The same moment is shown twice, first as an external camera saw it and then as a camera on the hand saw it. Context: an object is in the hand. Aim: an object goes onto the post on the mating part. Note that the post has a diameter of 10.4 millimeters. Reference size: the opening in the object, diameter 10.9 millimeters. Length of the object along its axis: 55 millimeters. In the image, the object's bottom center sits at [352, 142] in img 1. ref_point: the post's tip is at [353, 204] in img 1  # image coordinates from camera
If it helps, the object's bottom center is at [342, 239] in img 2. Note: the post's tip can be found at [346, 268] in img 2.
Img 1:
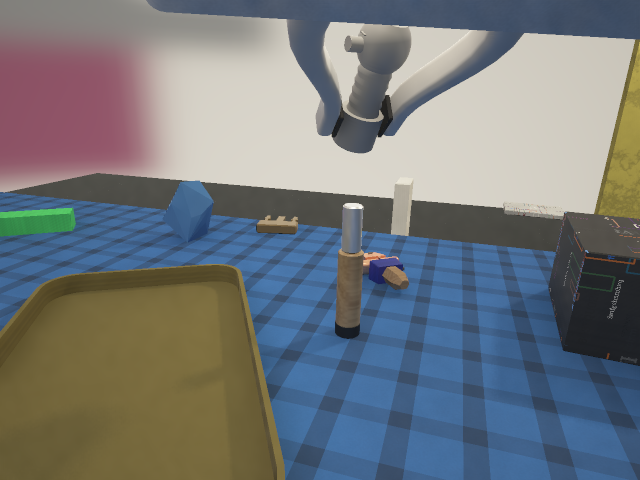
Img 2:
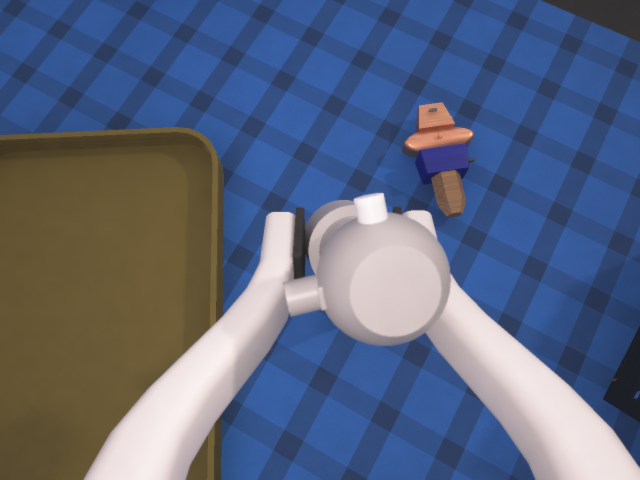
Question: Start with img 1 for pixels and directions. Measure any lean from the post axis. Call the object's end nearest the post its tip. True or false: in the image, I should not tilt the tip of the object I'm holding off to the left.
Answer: True
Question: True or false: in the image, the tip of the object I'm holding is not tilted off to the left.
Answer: False
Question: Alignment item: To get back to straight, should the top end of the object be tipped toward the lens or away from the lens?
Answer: The top end should be tipped 23° away from the lens.
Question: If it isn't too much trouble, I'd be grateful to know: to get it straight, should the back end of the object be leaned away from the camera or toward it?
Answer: Away
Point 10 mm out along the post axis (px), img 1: [354, 185]
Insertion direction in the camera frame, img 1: [-0.02, 0.94, 0.33]
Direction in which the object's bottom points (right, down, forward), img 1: [-0.23, 0.71, 0.66]
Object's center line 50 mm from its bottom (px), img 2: [388, 283]
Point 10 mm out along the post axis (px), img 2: [347, 260]
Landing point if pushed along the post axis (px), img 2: [340, 269]
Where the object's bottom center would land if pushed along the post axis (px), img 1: [349, 205]
